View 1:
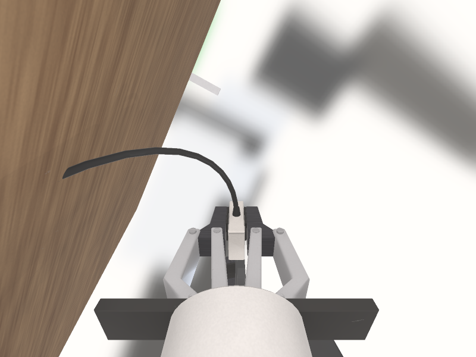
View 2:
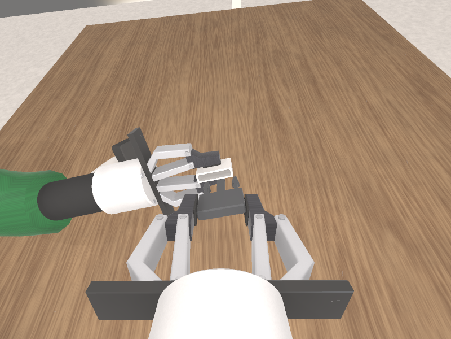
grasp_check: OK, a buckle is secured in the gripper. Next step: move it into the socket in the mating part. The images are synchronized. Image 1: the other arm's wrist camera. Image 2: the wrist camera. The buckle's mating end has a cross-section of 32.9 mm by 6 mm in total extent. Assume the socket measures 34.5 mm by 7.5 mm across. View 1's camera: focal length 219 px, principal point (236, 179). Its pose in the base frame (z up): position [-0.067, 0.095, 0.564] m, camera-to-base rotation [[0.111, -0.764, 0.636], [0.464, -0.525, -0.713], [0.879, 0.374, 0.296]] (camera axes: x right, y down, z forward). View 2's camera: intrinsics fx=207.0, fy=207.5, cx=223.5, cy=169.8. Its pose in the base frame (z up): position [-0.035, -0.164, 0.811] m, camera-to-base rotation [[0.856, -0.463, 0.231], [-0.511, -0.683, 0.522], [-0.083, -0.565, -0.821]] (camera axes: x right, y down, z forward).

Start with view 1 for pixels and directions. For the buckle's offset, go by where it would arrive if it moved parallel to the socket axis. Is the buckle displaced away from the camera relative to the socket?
Yes
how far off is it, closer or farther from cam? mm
farther, 8.3 mm
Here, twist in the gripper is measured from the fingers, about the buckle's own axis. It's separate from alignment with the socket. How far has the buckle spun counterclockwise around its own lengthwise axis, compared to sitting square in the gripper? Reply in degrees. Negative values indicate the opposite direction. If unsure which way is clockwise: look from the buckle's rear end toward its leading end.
12
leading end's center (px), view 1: (240, 254)
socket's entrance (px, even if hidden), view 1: (236, 240)
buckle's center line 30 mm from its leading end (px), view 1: (240, 278)
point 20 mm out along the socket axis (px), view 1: (236, 260)
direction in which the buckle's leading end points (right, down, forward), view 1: [0.00, -0.90, -0.44]
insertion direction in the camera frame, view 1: [0.00, -0.90, -0.44]
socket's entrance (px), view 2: (214, 175)
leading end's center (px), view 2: (221, 181)
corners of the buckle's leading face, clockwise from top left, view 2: (205, 181), (236, 176), (237, 181), (206, 187)
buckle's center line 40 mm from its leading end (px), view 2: (221, 208)
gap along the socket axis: 21.7 mm
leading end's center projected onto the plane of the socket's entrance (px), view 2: (221, 170)
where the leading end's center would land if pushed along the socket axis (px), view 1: (240, 233)
